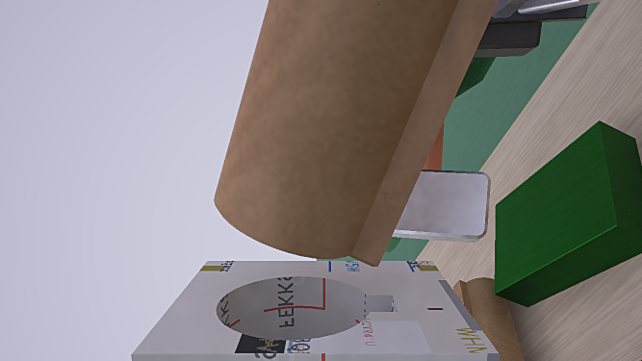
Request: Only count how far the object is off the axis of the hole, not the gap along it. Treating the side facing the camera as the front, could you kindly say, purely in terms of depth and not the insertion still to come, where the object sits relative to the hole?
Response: Behind it
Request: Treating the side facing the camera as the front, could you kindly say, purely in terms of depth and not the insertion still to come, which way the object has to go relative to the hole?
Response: Toward the front
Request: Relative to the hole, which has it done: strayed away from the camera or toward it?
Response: away
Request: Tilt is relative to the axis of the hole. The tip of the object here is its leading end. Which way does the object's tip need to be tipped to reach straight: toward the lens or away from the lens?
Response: Toward the lens, by 8°.
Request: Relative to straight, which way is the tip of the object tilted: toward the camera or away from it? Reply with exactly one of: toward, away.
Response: away
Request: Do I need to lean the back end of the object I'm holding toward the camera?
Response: No.
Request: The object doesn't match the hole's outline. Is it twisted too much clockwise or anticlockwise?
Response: clockwise
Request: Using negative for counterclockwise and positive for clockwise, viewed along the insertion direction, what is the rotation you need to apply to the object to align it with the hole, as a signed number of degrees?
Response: -14°
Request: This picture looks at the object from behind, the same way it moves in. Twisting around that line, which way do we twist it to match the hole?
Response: Counterclockwise.
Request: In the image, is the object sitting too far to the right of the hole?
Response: No
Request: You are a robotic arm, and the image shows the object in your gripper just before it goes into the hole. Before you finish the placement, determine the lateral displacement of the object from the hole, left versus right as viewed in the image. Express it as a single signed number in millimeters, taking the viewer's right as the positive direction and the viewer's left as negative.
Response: -1.3 mm
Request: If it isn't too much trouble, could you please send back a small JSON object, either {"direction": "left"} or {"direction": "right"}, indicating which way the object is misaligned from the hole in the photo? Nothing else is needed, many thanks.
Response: {"direction": "left"}
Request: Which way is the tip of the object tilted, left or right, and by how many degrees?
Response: Left, 19 degrees
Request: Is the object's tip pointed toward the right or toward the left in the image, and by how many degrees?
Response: Toward the left, 19°
